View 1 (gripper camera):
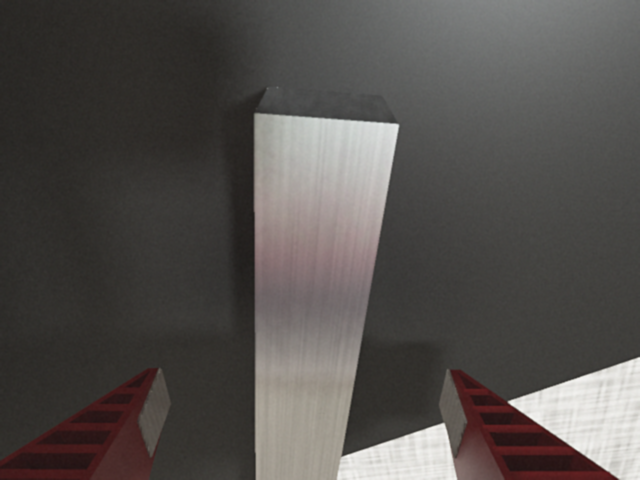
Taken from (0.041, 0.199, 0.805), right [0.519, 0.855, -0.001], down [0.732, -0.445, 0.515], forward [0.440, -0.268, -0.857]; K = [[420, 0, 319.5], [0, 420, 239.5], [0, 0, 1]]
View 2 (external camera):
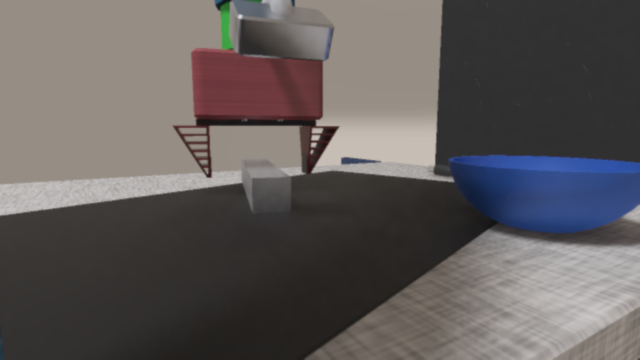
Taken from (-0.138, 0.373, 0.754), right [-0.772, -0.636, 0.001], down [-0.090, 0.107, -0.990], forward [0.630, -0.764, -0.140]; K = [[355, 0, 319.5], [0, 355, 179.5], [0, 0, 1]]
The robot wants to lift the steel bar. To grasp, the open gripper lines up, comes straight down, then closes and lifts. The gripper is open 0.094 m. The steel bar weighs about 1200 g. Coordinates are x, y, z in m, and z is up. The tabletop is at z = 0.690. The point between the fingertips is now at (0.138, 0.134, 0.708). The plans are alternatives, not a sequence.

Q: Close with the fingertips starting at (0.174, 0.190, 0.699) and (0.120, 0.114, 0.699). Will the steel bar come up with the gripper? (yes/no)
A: yes

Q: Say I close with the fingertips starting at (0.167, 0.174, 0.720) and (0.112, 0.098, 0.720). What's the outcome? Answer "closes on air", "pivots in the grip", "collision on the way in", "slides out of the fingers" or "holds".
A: closes on air

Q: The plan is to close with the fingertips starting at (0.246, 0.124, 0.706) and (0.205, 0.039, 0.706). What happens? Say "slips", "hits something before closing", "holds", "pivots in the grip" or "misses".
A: slips

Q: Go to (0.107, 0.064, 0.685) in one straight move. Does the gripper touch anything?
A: Yes

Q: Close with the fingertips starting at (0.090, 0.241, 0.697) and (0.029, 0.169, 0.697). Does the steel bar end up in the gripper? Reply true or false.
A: false

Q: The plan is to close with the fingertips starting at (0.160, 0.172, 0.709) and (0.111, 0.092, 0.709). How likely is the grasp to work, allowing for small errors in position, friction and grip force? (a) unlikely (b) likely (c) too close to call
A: b
